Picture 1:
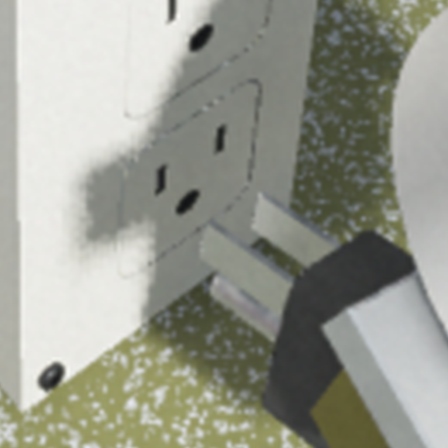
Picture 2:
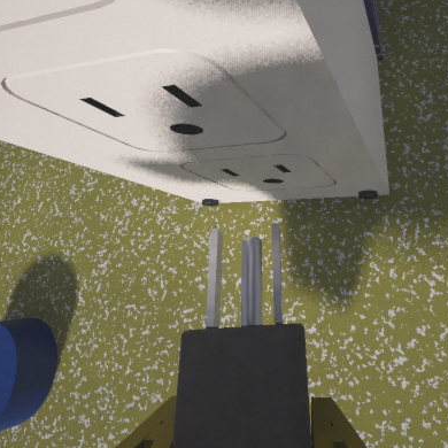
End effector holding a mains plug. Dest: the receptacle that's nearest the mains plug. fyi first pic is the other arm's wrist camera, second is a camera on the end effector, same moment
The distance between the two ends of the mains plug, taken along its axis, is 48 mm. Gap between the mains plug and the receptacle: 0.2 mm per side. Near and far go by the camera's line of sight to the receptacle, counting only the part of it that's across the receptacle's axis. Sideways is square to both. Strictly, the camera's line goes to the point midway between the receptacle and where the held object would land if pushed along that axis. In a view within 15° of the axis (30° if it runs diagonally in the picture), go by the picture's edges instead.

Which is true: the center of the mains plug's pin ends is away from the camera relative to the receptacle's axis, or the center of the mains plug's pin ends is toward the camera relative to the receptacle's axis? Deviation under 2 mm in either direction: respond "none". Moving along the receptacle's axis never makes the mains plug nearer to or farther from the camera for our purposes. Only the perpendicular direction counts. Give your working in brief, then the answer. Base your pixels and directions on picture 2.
Picture 2: tip at [249, 233], receptacle at [264, 175]
Picture 1: tip at [224, 249], receptacle at [189, 179]
Let g be the gap along the axis, d the offset away from picture 2's camera, and s the offset to the right in picture 2
s ≈ -2.9 mm
In picture 2 it looks 13.0 mm out along the axis: 0.97 g + 0.23 d = 13.0
In picture 1 it looks 4.0 mm across the axis (down is positive): 0.79 d - 0.61 s = 4.0
Solving: g = 12.7 mm, d = 2.8 mm
Final answer: Away

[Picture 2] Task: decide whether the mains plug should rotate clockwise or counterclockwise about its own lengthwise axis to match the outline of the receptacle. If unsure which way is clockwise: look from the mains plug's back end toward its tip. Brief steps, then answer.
Across its tip, its midline runs from [218, 235] to [280, 231]
Matched to the receptacle, that would run from [221, 237] to [278, 229]
So it's rolled about 17° clockwise
Final answer: Counterclockwise

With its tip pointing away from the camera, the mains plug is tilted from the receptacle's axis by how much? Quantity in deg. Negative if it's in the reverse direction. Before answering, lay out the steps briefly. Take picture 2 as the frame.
Tip at [249, 233]
30 mm back along its center line: [248, 397]
If it were straight, that would be at [241, 393]
The difference has a component of 6.1 px toward the camera
At about 1.53 px/mm, that's 6.1 / 1.53 = 4.0 mm
Its back end leans asin(4.0 / 30) = 8° that way, so its tip points away from the camera
Final answer: +8

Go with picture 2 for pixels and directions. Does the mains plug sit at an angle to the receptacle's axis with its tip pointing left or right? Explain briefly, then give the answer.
Tip at [249, 233]
30 mm back along its center line: [248, 397]
If it were straight, that would be at [241, 393]
The difference has a component of 7.7 px right
At about 5.23 px/mm, that's 7.7 / 5.23 = 1.5 mm
Its back end leans asin(1.5 / 30) = 3° that way, so its tip points left
Final answer: Left
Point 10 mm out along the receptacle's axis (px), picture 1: [231, 220]
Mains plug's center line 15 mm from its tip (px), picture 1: [299, 303]
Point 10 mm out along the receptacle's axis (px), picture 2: [262, 220]
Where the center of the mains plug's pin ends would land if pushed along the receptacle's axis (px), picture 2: [252, 178]
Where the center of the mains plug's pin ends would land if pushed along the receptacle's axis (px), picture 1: [171, 197]

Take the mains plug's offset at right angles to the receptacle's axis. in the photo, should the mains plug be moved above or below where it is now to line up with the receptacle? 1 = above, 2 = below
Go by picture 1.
1

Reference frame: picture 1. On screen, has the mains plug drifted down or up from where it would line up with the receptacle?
Down

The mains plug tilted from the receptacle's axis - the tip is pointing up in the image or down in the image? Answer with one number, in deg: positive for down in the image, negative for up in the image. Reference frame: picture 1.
+8

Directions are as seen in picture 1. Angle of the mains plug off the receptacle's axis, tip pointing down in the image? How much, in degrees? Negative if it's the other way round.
+8
